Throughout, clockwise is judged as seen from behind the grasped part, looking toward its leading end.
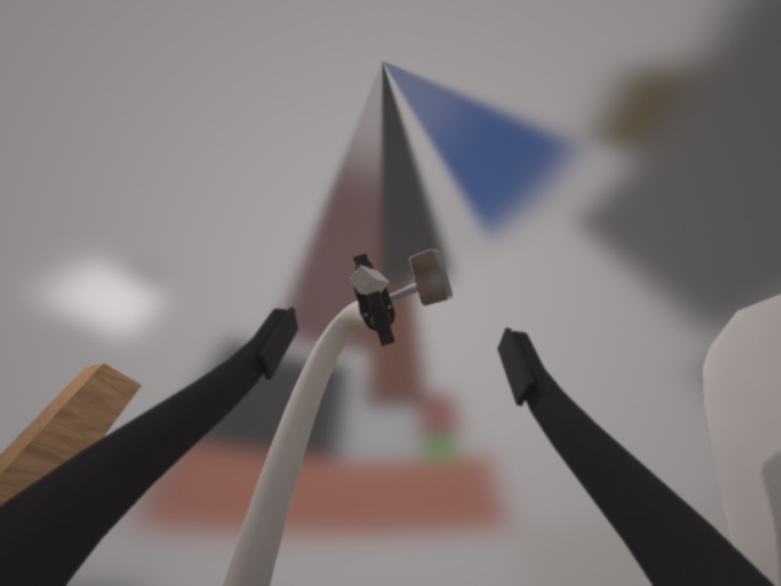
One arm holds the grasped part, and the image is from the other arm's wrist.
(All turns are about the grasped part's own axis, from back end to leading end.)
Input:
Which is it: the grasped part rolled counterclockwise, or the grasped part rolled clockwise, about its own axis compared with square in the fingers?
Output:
Clockwise
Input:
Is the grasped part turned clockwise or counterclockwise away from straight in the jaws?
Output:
Clockwise
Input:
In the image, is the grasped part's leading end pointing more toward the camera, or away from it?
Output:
Toward
